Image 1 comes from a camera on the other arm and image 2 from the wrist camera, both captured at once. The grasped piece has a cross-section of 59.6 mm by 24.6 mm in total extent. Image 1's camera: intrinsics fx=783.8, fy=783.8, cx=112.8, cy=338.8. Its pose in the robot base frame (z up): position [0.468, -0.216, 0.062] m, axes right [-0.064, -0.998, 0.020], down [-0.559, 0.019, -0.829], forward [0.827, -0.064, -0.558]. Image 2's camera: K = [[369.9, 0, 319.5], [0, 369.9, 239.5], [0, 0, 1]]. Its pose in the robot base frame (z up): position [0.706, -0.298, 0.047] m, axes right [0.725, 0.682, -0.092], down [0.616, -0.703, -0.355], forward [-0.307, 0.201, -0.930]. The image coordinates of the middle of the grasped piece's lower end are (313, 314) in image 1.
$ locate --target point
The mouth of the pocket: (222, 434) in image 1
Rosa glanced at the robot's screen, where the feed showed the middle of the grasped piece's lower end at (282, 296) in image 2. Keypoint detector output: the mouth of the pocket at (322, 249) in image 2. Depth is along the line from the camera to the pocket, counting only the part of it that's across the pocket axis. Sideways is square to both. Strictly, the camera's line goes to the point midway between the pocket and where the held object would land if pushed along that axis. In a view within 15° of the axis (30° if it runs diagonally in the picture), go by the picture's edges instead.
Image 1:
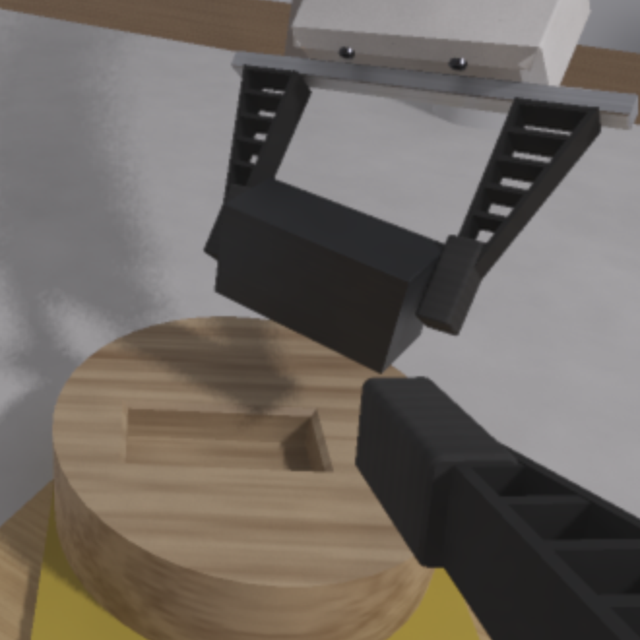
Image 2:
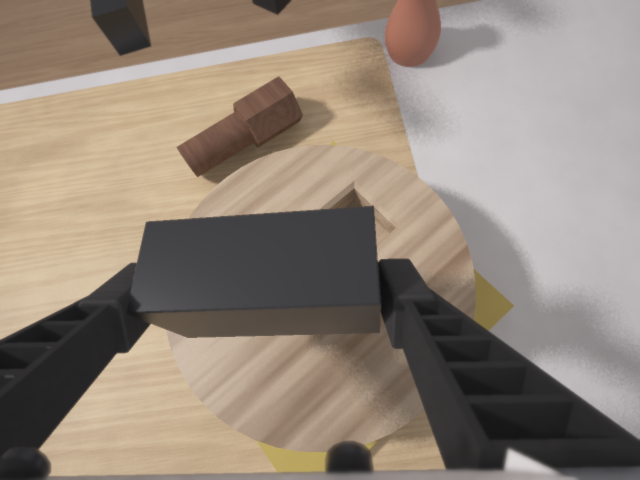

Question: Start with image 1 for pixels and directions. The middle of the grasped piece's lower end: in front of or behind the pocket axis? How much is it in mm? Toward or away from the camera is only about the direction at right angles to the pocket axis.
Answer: Behind, 20.7 mm

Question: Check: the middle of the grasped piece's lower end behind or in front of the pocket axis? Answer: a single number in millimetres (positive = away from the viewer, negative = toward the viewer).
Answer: +20.7

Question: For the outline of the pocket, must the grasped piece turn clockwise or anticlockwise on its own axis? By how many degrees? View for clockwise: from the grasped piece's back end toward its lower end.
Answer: Anticlockwise, 40°

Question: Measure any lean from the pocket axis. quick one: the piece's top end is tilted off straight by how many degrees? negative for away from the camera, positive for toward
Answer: +5°

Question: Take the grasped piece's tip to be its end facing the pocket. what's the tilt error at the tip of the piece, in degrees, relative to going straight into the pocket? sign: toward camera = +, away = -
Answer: -5°

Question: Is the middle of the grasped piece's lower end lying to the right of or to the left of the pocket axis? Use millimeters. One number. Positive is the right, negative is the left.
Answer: +22.2

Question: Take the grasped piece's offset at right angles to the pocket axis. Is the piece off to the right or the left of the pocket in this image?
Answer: The right
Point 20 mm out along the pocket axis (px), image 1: (228, 385)
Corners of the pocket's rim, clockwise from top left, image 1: (127, 403), (311, 411), (326, 467), (125, 459)
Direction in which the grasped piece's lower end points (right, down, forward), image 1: [-0.01, 0.78, 0.62]
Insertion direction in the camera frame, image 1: [-0.02, 0.83, 0.56]
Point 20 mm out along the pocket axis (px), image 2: (318, 232)
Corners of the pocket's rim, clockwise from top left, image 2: (248, 273), (354, 186), (396, 226), (287, 320)
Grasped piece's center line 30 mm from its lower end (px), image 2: (254, 262)
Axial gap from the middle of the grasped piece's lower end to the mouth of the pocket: 37.8 mm
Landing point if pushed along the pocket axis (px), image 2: (299, 315)
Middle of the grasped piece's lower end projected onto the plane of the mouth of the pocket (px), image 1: (295, 407)
